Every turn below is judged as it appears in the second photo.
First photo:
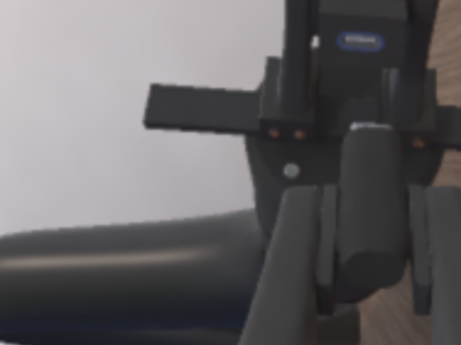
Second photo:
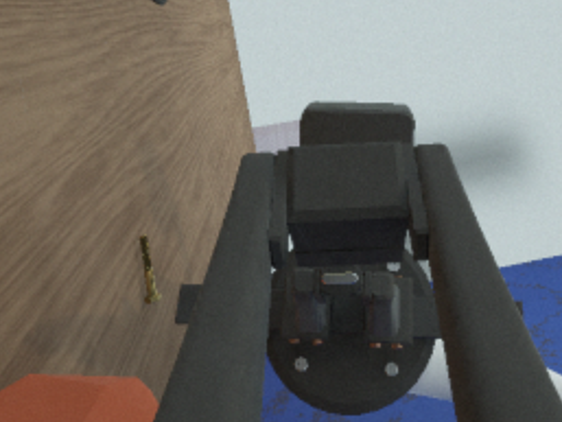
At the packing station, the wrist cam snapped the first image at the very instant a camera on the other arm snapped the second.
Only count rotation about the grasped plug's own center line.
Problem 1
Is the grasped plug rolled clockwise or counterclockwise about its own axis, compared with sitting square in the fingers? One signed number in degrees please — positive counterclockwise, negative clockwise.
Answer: 4
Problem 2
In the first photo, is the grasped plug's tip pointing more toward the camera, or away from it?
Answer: away
